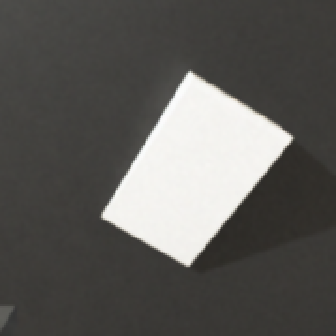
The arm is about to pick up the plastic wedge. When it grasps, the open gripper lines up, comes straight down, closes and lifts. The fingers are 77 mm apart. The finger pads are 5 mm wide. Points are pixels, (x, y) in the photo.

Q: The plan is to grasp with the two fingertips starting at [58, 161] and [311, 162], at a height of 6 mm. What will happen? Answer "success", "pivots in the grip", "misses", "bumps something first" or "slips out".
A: success
